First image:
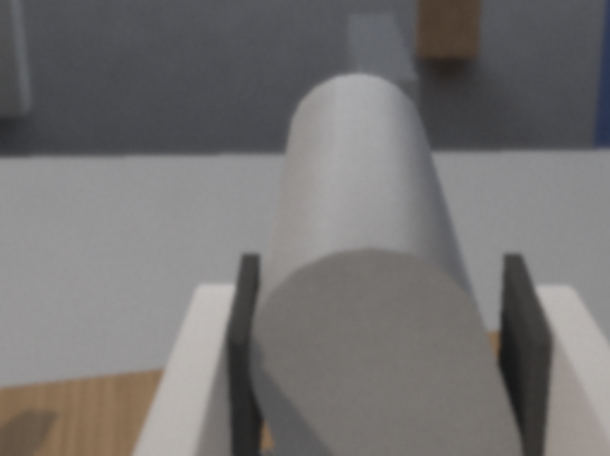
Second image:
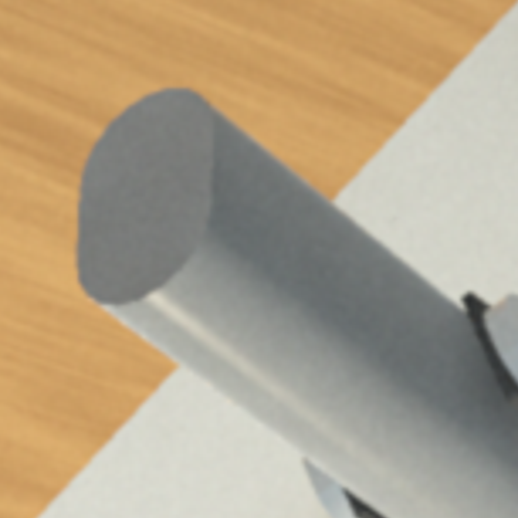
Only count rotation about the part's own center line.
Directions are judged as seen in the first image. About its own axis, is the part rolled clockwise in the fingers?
No

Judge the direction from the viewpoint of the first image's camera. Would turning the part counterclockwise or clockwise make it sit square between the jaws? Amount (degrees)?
Clockwise, 18°

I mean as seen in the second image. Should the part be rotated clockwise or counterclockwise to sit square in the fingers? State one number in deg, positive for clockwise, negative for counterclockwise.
-18

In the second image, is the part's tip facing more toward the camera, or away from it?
Toward
